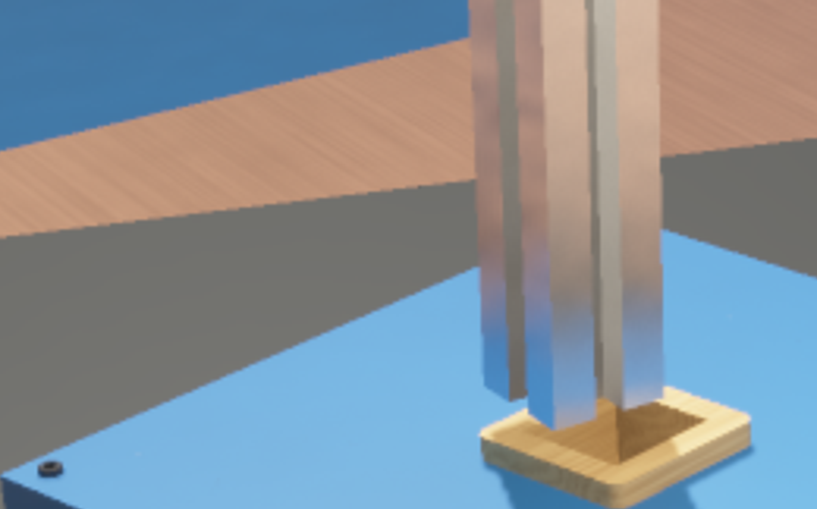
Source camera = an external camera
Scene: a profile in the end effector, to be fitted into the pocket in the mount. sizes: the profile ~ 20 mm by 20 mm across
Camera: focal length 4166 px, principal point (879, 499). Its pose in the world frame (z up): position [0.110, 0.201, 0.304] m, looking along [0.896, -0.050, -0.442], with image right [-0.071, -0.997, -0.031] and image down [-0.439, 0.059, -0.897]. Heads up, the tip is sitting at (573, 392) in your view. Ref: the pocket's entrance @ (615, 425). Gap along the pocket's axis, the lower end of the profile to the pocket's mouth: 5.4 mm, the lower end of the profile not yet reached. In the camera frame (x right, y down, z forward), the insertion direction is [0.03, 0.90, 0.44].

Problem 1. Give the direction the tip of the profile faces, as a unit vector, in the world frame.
[0.01, 0.04, -1.00]
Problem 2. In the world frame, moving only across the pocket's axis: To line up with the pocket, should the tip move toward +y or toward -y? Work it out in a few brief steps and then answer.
Move to the right ≈ 6.0 mm, along [0.02, -1.00, 0.00]
Move further from the camera ≈ -1.6 mm, along [1.00, 0.02, 0.00]
y: 6.0 × -1.0 + -1.6 × 0.02 = -6.0 mm
=> -y
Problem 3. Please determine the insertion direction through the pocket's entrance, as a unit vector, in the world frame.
[0.00, 0.00, -1.00]
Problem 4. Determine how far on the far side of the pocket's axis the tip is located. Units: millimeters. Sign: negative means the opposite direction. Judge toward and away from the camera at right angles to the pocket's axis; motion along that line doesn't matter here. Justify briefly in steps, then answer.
Tip at (573, 392), pocket at (615, 425)
Gap along the axis ≈ 5.4 mm
Pushed straight in, it lands at (576, 423)
Its miss has a component of 4.4 px further from the camera
Scale that way ≈ 2.75 px/mm
Offset = 4.4 / 2.75 = 1.6 mm
=> 1.6
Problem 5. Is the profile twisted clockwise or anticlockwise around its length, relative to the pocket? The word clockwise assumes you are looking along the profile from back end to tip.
clockwise
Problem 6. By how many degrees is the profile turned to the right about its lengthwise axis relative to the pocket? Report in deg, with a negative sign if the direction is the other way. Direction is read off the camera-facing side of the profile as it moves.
-12
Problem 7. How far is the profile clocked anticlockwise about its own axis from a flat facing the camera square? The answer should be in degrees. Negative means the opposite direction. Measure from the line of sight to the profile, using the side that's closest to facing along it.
33
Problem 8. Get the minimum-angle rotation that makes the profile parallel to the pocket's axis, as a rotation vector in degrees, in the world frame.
[-2, 0, 0]
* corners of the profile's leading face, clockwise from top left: (483, 386), (592, 354), (664, 398), (554, 431)
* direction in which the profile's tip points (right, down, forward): [-0.01, 0.90, 0.44]
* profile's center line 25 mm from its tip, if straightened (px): (563, 241)
